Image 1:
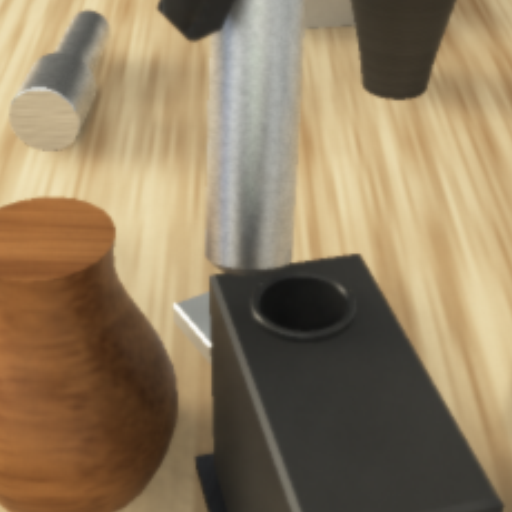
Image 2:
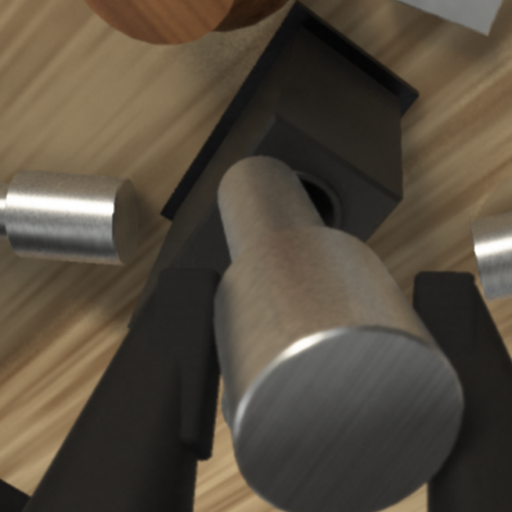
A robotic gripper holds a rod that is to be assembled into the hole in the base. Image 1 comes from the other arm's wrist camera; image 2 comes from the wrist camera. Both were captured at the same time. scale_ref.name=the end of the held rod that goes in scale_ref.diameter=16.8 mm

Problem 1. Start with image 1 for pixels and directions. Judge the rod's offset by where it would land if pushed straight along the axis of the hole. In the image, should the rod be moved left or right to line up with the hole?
Right
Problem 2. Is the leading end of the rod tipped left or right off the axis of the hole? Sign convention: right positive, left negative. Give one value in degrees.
-1
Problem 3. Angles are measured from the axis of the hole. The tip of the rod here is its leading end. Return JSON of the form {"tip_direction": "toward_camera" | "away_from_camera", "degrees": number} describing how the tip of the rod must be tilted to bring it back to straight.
{"tip_direction": "away_from_camera", "degrees": 18}
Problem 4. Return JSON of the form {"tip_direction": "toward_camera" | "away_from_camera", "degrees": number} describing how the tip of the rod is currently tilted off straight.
{"tip_direction": "toward_camera", "degrees": 18}
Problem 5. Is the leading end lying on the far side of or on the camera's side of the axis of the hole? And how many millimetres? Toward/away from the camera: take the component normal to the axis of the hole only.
1 mm to the far side
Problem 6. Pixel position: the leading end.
(248, 265)
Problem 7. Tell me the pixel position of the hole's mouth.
(303, 300)
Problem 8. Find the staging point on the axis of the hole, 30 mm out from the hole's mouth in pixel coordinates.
(309, 168)
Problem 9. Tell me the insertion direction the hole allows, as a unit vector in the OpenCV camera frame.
[-0.01, 0.82, 0.58]
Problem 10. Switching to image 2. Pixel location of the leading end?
(259, 194)
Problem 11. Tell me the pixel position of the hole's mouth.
(295, 215)
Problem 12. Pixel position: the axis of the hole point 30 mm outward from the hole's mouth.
(279, 297)
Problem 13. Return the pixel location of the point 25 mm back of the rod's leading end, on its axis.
(277, 239)
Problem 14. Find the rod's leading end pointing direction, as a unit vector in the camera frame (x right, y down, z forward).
[-0.27, -0.47, 0.84]
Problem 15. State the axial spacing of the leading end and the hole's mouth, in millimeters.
8
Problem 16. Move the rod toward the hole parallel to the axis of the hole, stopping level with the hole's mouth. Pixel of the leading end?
(264, 176)
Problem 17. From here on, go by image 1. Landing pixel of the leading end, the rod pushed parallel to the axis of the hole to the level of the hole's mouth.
(248, 296)
